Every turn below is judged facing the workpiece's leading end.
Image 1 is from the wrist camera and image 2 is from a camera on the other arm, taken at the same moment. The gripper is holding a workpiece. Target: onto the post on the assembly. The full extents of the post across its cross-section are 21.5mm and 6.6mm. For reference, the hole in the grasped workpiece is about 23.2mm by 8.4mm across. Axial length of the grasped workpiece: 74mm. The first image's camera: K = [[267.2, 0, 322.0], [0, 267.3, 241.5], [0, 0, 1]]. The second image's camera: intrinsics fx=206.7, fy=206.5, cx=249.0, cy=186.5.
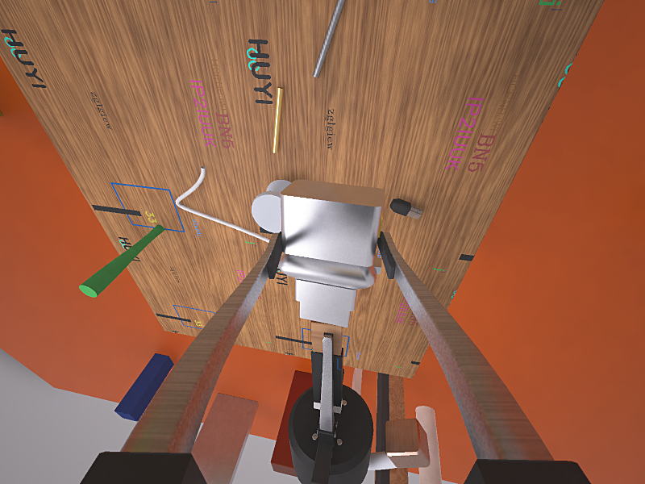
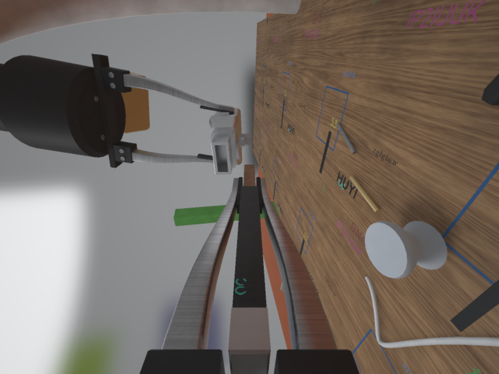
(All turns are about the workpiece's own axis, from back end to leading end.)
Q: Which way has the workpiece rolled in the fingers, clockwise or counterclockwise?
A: Counterclockwise
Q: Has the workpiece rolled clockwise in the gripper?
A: No
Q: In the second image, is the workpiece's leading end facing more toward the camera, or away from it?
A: Toward
